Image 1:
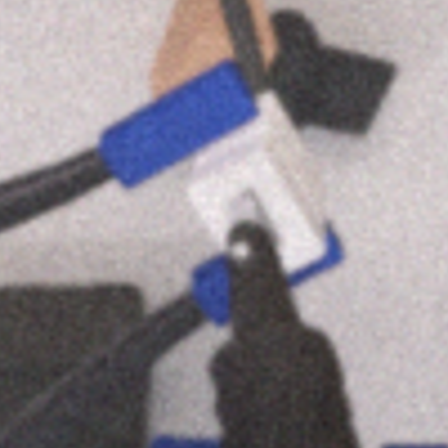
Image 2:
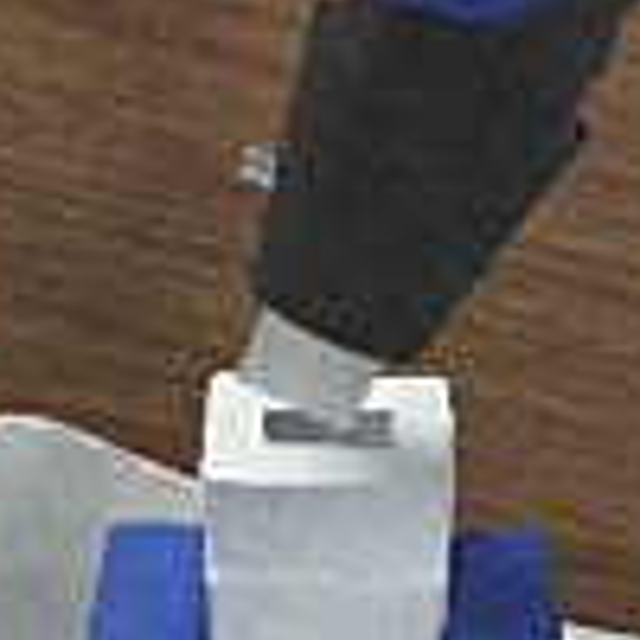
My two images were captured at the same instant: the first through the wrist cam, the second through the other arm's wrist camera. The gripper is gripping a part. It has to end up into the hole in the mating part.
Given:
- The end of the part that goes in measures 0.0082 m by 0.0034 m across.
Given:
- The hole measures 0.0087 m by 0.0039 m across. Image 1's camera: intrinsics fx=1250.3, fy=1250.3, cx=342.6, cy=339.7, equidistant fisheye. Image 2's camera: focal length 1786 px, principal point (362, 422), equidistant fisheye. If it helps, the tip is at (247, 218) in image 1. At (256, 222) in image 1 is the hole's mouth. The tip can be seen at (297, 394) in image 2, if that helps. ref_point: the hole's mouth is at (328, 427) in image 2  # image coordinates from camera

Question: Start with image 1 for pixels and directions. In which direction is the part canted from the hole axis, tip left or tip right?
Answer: Left
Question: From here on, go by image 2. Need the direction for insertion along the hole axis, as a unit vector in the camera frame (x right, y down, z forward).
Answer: [-0.02, 0.79, 0.62]
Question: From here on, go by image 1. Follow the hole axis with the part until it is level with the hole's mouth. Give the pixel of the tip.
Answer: (248, 208)
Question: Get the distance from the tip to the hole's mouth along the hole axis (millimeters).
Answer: 2.7
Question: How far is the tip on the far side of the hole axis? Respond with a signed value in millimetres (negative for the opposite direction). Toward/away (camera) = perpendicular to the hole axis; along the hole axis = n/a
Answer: -1.7
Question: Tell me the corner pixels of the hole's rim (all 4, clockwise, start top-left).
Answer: (225, 201), (252, 187), (286, 243), (260, 256)
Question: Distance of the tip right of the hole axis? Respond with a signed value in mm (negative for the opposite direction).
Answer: -1.2
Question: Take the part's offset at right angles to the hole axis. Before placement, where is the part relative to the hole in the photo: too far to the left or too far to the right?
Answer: It's too far to the left.
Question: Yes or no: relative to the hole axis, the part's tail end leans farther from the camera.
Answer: Yes
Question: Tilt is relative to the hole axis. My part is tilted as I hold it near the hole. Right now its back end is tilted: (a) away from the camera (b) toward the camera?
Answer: a
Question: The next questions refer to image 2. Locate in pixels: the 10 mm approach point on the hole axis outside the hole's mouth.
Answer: (330, 302)
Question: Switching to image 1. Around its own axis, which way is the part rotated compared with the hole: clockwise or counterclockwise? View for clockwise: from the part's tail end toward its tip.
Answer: Clockwise
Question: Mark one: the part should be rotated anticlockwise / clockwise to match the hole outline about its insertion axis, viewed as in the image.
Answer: anticlockwise
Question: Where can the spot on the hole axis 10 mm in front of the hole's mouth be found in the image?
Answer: (251, 258)
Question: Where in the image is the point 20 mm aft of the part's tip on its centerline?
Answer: (270, 337)
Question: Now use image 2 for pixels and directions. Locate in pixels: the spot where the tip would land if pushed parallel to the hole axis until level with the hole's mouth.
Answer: (297, 426)
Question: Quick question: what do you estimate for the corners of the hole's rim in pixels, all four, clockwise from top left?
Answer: (263, 408), (394, 410), (395, 447), (261, 445)
